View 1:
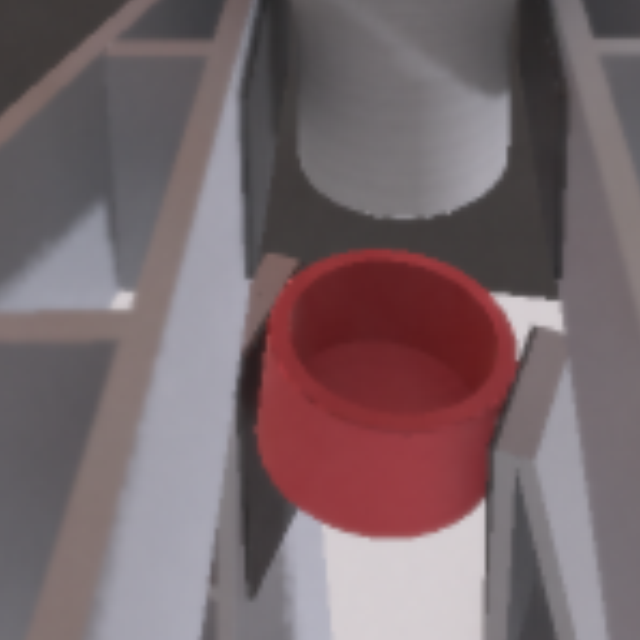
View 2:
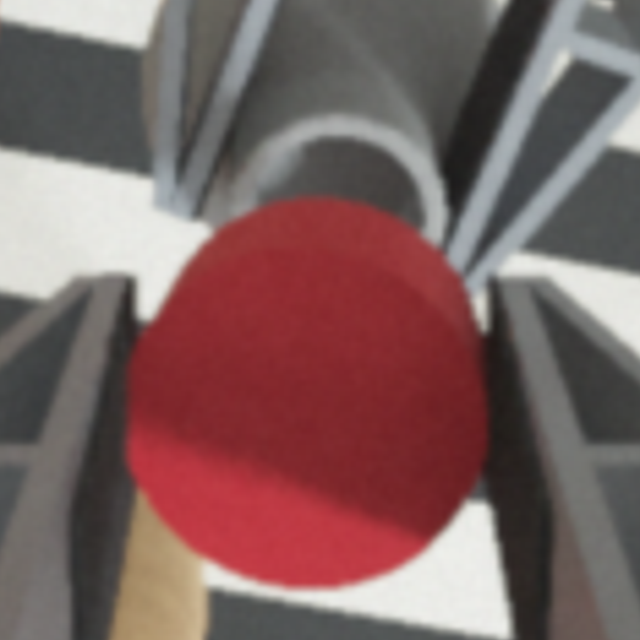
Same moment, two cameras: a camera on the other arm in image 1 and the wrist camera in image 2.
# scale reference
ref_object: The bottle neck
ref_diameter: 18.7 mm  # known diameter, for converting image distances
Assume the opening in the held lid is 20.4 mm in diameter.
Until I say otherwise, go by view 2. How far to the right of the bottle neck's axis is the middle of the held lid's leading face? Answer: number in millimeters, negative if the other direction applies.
-2
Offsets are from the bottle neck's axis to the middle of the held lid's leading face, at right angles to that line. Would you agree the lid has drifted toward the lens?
No
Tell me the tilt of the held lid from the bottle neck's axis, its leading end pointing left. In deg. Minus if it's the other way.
-5.7
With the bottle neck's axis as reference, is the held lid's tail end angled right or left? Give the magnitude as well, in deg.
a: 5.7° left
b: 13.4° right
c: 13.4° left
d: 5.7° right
a
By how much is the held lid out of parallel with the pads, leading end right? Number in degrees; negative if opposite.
5.5
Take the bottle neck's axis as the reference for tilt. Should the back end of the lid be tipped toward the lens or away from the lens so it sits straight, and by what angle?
Away from the lens, 4.8°
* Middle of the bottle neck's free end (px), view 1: (403, 151)
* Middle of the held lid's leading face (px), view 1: (394, 331)
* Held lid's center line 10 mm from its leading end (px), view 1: (381, 416)
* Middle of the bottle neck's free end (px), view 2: (336, 218)
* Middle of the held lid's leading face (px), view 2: (319, 356)
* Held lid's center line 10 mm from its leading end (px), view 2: (305, 411)
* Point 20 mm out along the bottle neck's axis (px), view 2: (341, 318)
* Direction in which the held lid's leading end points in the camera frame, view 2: [0.09, -0.16, 0.98]
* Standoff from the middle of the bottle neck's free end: 22 mm
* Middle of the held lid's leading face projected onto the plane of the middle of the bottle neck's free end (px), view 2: (317, 240)
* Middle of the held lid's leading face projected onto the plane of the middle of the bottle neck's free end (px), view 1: (393, 134)
